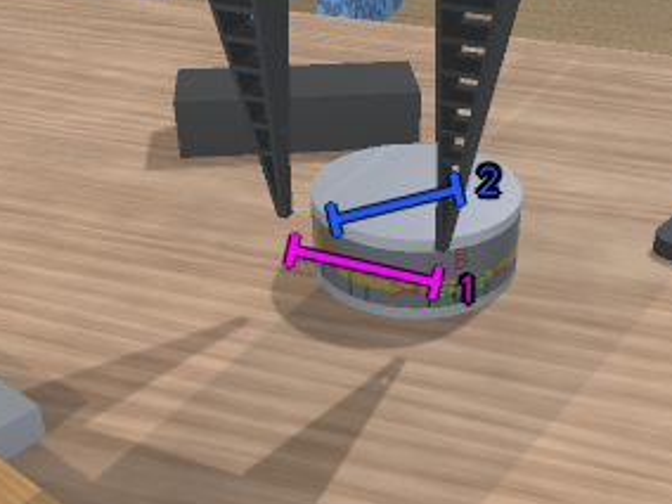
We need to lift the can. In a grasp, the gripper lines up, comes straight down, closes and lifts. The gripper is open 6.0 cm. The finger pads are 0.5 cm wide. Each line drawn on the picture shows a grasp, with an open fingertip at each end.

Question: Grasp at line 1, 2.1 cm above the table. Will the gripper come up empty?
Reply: Yes
